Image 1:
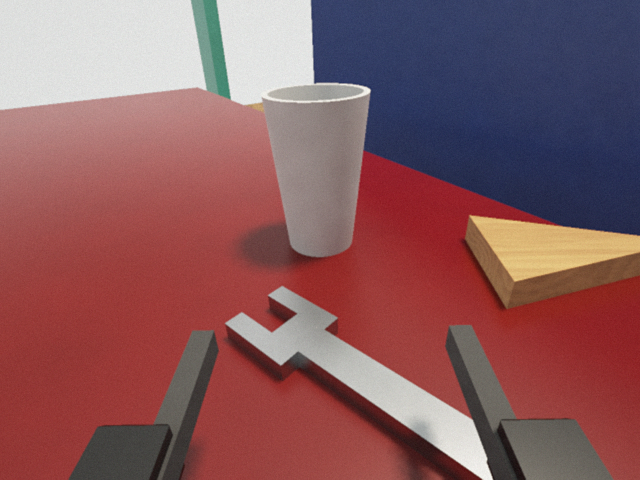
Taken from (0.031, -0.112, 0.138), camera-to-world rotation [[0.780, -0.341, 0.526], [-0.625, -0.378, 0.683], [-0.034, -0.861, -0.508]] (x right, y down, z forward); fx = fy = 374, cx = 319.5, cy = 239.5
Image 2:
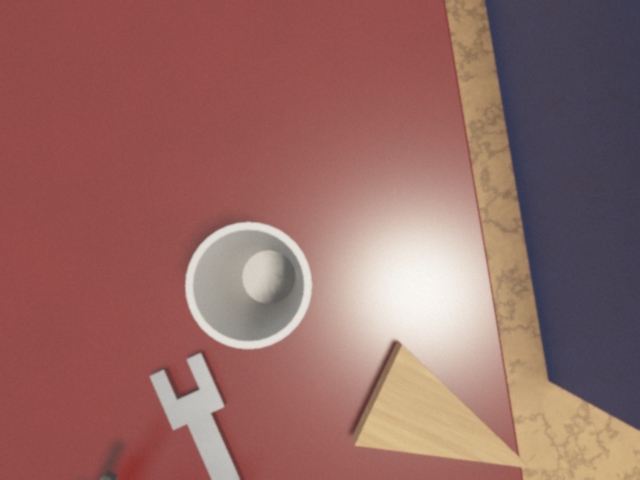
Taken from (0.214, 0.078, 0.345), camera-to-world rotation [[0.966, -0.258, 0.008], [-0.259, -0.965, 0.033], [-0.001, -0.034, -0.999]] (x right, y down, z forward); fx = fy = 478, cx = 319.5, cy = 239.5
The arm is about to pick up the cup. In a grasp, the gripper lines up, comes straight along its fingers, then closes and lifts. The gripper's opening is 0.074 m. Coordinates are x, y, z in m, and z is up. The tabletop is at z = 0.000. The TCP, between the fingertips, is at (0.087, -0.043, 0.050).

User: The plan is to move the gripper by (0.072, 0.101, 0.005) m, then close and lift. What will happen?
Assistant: It slips out as the fingers close.

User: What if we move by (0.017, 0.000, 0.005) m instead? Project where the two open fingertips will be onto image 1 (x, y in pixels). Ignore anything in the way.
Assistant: (261, 302) and (478, 297)

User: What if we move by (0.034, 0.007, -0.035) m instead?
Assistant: (296, 350) and (467, 347)

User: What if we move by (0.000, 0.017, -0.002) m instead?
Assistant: (198, 315) and (405, 311)

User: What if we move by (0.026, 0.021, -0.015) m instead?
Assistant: (259, 306) and (435, 302)

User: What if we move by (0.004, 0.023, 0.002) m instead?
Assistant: (197, 294) and (398, 289)

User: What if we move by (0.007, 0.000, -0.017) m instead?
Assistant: (244, 363) and (452, 359)
